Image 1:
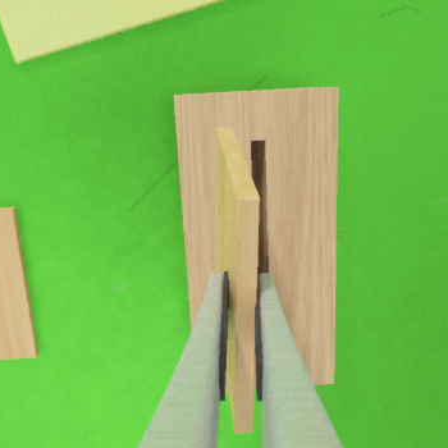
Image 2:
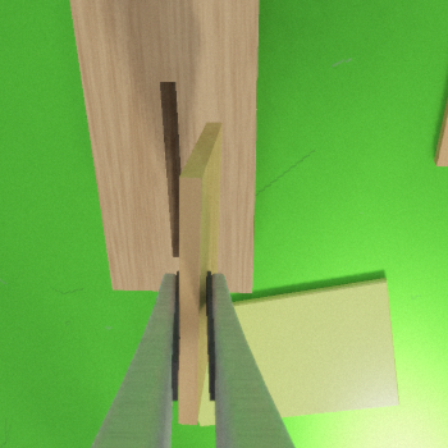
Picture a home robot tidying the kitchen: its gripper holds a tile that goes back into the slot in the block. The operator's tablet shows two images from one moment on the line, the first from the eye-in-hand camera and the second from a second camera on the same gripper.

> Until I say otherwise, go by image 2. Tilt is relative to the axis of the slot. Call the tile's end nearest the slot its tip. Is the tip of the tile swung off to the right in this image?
Yes.

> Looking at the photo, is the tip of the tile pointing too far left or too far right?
It's pointing too far right.

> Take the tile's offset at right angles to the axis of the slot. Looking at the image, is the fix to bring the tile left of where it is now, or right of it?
The fix is to bring it left.

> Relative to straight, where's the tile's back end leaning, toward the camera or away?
It's leaning toward the camera.

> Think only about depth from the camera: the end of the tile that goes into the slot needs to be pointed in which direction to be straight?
Toward the camera

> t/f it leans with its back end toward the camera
true

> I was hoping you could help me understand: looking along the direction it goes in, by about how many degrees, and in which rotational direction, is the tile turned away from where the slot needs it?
2° clockwise

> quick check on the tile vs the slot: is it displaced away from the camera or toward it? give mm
away from the camera, 3.4 mm

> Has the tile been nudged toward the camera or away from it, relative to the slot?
Away from it

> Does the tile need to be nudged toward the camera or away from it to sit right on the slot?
Toward it
